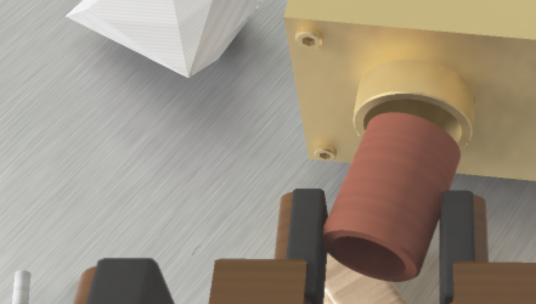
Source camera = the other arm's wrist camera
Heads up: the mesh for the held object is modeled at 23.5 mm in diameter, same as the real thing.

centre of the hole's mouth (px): [412, 128]
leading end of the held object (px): [413, 143]
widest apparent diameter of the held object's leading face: 98 px
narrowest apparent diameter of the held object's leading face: 51 px
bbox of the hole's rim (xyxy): [363, 99, 461, 155]
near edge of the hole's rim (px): [416, 99]
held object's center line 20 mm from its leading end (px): [385, 213]
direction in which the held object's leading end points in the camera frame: [0.31, -0.81, 0.50]
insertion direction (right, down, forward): [0.11, -0.84, 0.53]
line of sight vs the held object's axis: 58.9°
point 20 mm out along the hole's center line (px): [403, 199]
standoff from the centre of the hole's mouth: 6.1 mm
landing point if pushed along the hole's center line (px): [416, 122]

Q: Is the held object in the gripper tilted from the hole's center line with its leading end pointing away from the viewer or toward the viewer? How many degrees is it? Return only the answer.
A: 1.4° toward

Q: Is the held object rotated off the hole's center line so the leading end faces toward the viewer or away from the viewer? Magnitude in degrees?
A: 1.4° toward

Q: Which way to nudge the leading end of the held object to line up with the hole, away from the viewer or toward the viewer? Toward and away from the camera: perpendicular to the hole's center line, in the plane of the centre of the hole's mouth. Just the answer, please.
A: away

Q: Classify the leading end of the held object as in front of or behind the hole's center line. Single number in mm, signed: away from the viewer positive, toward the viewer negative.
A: -3.0

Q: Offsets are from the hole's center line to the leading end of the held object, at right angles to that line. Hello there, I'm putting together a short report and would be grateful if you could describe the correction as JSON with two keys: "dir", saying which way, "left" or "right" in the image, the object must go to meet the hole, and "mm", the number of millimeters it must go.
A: {"dir": "left", "mm": 0.7}

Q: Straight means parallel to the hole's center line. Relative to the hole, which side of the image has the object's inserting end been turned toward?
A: Right

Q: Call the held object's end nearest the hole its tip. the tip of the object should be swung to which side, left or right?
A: left
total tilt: 12.1°
